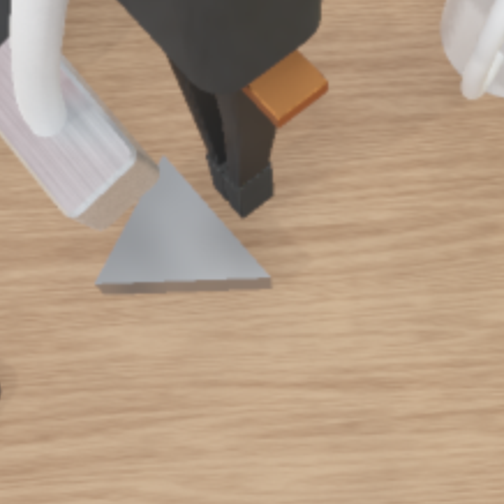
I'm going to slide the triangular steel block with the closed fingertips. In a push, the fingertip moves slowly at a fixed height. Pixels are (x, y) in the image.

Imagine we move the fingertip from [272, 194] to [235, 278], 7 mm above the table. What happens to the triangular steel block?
It slides, and turns clockwise by about 30° (seen from above).
